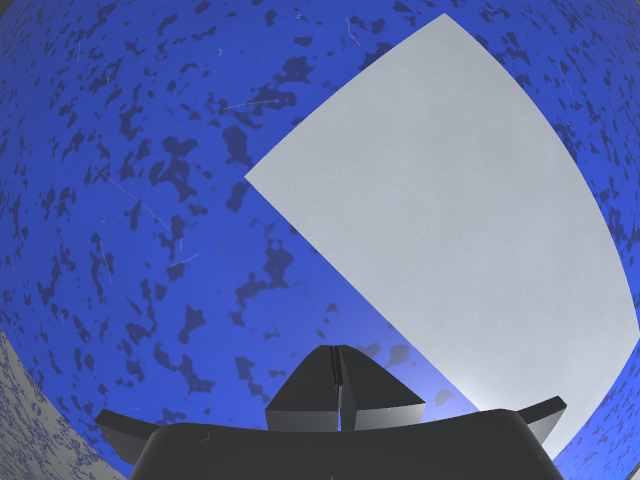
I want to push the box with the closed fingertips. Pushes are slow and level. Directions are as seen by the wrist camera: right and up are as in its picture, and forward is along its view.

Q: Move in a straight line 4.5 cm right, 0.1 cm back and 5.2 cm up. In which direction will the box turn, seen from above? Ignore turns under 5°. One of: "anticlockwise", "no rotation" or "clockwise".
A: clockwise

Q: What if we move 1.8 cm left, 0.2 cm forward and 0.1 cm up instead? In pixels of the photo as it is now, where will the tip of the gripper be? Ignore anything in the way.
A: [287, 352]
